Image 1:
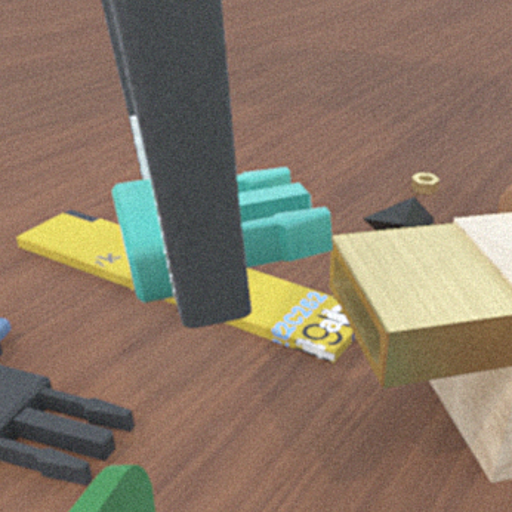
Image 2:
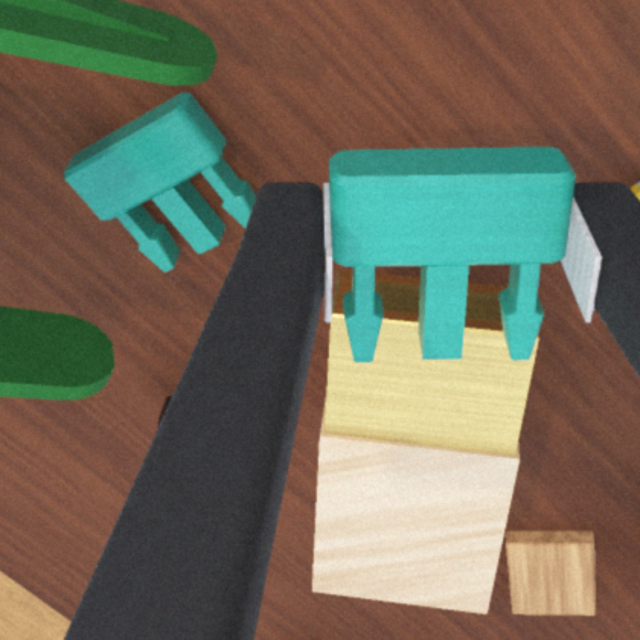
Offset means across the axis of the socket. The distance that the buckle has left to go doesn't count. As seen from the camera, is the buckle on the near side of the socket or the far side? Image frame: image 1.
near

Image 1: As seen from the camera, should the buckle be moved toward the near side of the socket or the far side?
far

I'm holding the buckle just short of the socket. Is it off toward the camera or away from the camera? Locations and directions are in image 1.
It's off toward the camera.

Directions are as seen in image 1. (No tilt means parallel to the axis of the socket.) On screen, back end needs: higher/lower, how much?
Higher, 5°

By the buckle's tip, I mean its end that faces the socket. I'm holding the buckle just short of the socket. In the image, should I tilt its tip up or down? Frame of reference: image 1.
Down

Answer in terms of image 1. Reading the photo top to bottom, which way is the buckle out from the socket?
Toward the top
